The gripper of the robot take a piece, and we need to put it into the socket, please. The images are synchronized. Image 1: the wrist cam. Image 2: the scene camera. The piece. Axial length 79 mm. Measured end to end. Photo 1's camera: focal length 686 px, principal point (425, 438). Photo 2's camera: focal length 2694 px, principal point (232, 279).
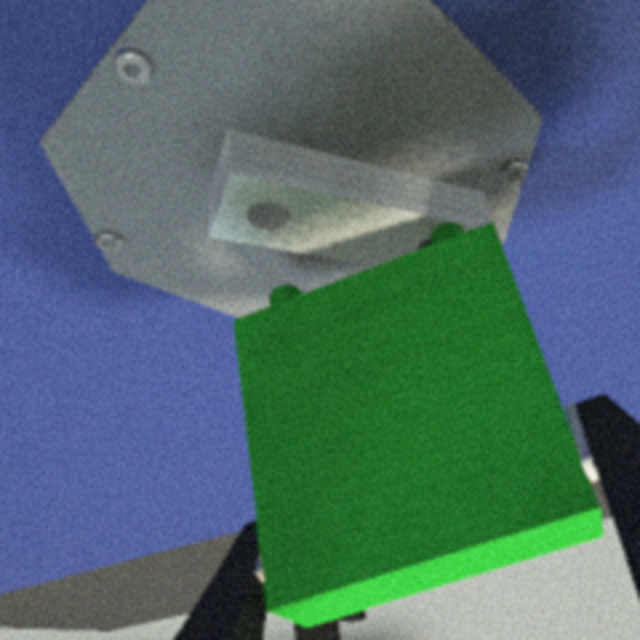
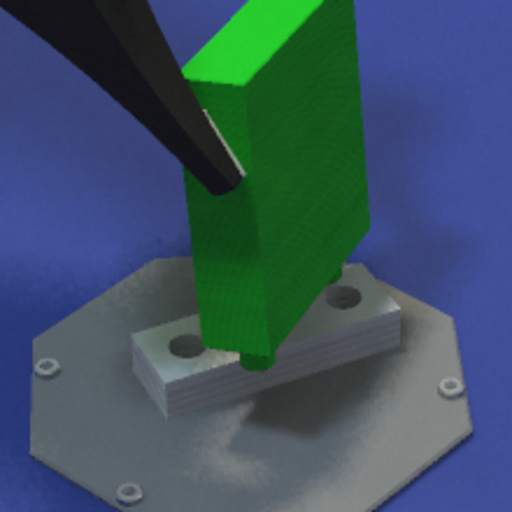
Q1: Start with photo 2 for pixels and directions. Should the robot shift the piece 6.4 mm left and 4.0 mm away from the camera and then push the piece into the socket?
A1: No. Tilt the piece's tail end 3° right and 8° toward the camera, pivoting on its tip. Roll it 42° clockwise, as seen from its tail end. Then make that move, and slide it straight in.

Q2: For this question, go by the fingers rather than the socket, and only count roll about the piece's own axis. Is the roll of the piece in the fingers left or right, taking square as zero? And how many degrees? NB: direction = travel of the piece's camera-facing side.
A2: 6° left
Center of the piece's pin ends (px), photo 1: (364, 264)
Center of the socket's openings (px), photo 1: (357, 233)
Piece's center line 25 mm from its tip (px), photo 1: (384, 346)
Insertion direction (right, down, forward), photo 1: [-0.15, -0.93, 0.35]
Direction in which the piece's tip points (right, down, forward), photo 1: [-0.22, -0.86, 0.46]
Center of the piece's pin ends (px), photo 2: (292, 319)
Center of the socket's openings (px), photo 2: (266, 321)
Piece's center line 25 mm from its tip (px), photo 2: (284, 229)
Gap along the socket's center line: 3.5 mm
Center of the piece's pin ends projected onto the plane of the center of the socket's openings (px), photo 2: (292, 330)
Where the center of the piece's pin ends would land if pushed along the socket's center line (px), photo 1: (363, 252)

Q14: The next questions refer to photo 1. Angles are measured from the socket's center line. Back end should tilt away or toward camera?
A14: away

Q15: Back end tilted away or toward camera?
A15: toward
